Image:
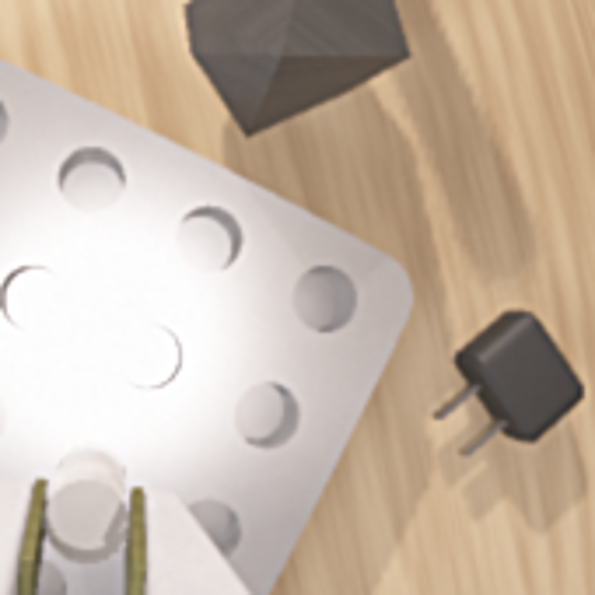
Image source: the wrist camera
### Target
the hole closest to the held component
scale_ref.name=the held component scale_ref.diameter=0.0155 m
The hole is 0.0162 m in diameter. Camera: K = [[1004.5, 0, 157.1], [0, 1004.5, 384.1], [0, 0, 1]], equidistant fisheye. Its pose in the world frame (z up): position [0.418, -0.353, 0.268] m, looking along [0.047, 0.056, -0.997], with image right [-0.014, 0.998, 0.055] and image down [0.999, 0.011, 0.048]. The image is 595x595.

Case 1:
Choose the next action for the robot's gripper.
It's lined up and straight, so slide it straight in.
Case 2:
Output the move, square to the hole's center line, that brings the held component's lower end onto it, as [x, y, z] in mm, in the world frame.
[-0.1, 0.2, 0.0]
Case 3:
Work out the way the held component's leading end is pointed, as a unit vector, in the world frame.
[0.00, 0.00, -1.00]
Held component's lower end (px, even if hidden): (89, 481)
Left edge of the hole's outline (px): (57, 475)
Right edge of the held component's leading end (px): (120, 481)
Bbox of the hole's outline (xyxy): [57, 441, 124, 508]
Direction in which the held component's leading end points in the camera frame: [-0.06, -0.05, 1.00]
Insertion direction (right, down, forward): [-0.06, -0.05, 1.00]
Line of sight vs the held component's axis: 8°
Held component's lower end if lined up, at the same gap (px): (90, 481)
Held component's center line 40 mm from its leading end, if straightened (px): (87, 512)
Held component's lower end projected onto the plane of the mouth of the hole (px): (90, 475)
